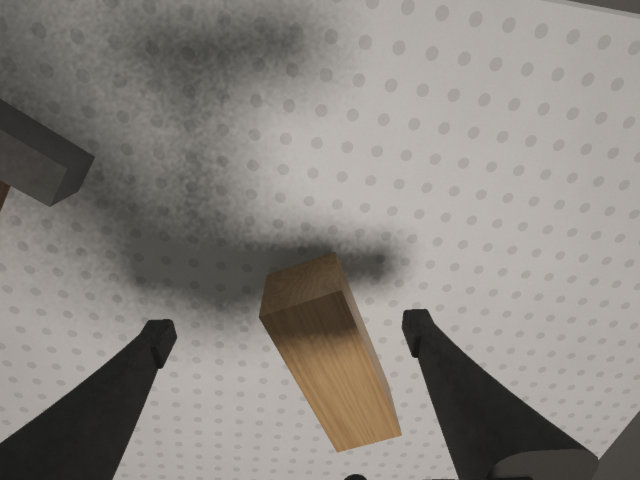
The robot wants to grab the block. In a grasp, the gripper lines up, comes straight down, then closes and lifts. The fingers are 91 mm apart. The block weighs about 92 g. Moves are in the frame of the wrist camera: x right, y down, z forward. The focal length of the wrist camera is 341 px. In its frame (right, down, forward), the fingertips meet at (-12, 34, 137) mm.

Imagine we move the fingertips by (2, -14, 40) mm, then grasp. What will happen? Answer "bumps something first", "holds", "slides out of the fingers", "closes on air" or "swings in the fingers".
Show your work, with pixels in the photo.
Open fingertips: (212, 281) and (387, 274)
Their height above the table: 9 mm
Way in: clear.
The fingers overlap it by 27 mm from their tips.
Width at the pads: 41 mm
Once gripped, the pads press on it about 15° from head-on.
Weight: about 92 g
Center of mass: (336, 357), 51 mm horizontally from the middle of where it's gripped
The pads can hold that.
Answer: holds
